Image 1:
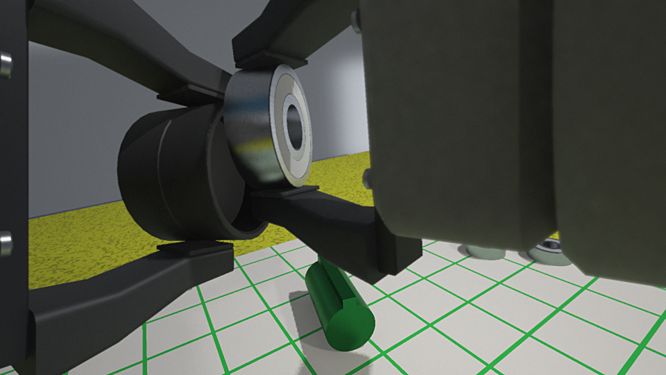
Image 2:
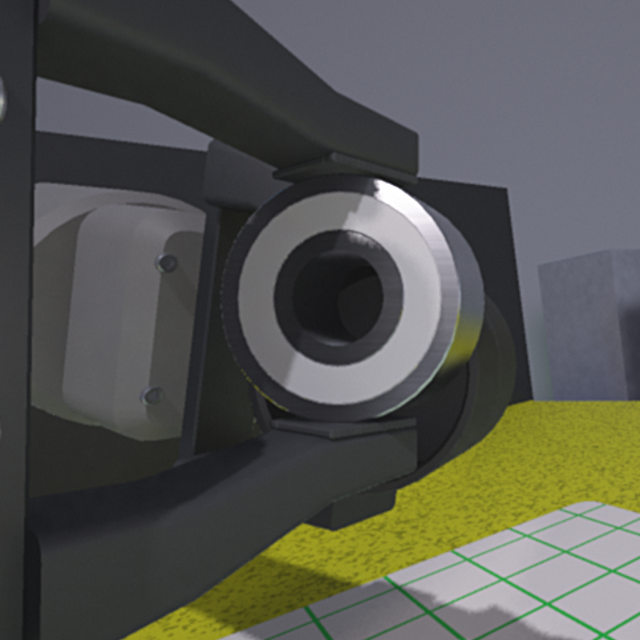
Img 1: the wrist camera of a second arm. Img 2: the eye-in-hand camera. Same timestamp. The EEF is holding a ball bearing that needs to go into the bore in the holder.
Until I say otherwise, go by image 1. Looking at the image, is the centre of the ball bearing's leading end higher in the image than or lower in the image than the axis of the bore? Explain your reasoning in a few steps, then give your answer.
Leading end at [257, 131], bore at [250, 171]
Gap along the axis ≈ 2.3 mm
Pushed straight in, it lands at [251, 132]
Its miss has a component of 38.4 px toward the top of the picture
Scale that way ≈ 2.62 px/mm
Offset = 38.4 / 2.62 = 14.7 mm
So: higher

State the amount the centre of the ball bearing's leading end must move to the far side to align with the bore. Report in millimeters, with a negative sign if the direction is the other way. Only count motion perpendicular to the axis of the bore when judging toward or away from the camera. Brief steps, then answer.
Image 1: leading end at [257, 131], bore at [250, 171]
Image 2: leading end at [377, 302], bore at [360, 373]
Let g be the gap along the axis, d the offset away from image 1's camera, and s the offset downward in image 1
s ≈ -14.6 mm
In image 1 it looks 4.0 mm out along the axis: 0.88 g + 0.48 d + 0.03 s = 4.0
In image 2 it looks -4.9 mm out along the axis: 0.47 g - 0.88 d + 0.09 s = -4.9
Solving: g = 2.2 mm, d = 5.2 mm
So: -5.2

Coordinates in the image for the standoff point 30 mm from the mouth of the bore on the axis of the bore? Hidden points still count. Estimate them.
[326, 165]

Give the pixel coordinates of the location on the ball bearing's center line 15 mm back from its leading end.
[293, 128]

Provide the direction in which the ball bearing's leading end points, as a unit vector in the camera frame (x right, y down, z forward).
[-0.97, 0.05, 0.23]

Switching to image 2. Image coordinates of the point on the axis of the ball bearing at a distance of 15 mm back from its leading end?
[339, 298]

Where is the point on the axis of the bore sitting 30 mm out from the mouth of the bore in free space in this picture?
[265, 384]

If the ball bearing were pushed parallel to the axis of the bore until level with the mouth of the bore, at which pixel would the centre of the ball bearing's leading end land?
[382, 303]
